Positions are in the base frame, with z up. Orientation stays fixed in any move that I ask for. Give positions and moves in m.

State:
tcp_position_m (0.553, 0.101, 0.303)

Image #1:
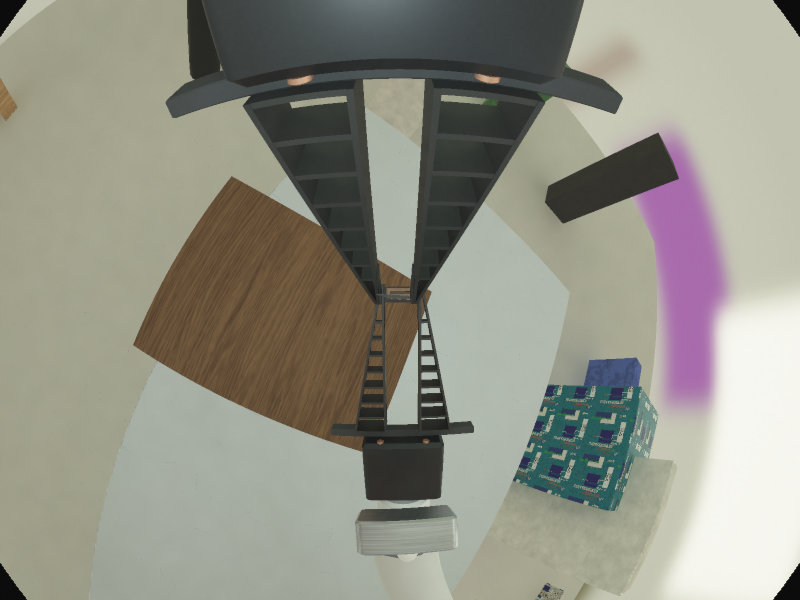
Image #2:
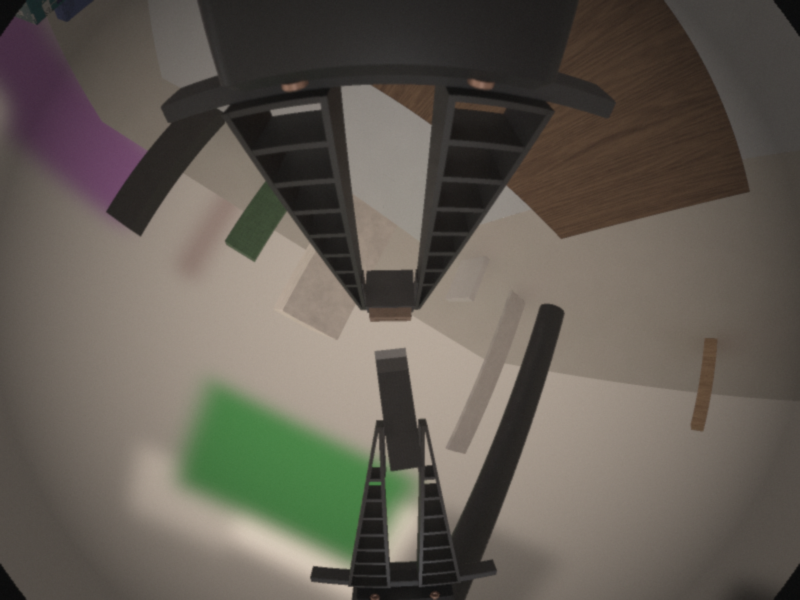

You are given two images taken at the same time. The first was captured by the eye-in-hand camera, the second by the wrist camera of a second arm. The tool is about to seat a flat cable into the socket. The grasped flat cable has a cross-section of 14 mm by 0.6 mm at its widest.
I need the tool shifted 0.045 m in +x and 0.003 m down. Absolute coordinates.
(0.598, 0.101, 0.300)
